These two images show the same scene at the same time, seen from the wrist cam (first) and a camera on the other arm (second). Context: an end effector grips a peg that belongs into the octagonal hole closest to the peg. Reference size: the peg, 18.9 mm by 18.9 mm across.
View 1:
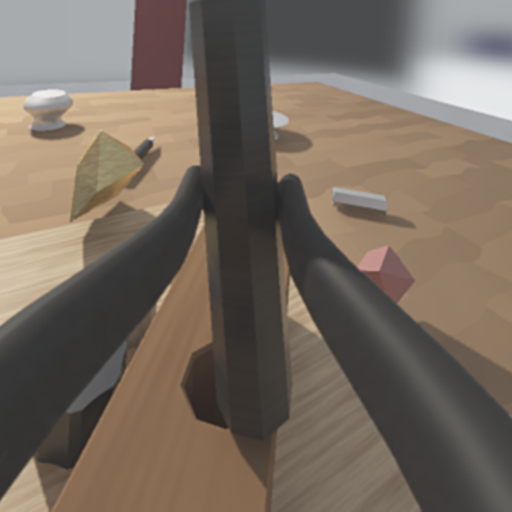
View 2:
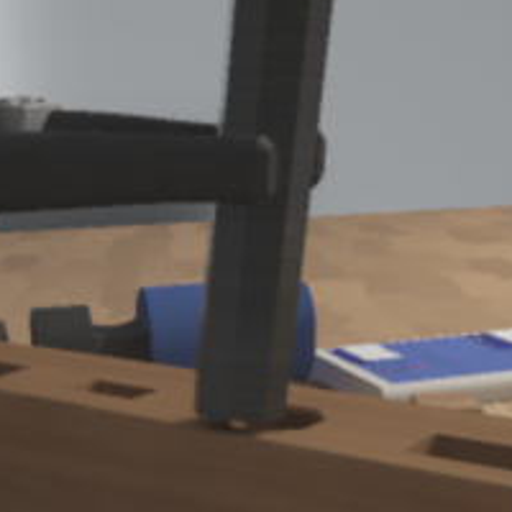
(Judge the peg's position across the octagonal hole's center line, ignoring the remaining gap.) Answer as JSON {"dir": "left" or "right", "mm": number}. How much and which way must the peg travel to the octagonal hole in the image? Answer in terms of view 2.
{"dir": "right", "mm": 7.9}

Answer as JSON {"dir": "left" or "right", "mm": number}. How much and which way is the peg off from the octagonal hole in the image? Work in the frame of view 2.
{"dir": "left", "mm": 7.9}

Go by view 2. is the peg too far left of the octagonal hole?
yes

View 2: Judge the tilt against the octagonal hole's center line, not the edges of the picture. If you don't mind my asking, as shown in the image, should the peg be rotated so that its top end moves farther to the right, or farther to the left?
Its top end should move 5° farther to the left.

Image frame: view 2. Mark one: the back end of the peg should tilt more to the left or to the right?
left

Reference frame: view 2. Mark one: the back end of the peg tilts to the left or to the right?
right

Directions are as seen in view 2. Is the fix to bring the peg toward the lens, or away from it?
Away from the lens, 6.5 mm.

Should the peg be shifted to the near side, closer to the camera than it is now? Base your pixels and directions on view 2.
No

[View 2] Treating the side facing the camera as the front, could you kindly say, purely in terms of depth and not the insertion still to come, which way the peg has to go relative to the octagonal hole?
Toward the back

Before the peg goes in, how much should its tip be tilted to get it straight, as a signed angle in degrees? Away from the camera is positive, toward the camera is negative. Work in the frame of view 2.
+7°

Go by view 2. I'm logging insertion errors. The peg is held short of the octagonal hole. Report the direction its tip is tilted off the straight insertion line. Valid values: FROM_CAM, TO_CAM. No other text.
TO_CAM

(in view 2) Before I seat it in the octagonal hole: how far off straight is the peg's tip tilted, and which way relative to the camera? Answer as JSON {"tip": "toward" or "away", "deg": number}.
{"tip": "toward", "deg": 7}
